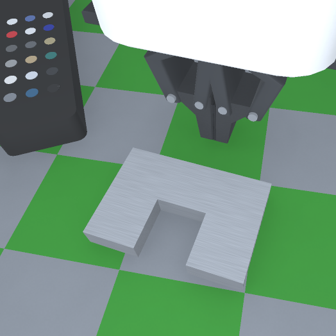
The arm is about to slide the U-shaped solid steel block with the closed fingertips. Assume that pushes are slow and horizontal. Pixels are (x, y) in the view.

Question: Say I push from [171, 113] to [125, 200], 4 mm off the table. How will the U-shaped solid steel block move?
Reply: It slides, and turns counterclockwise by about 40° (seen from above).
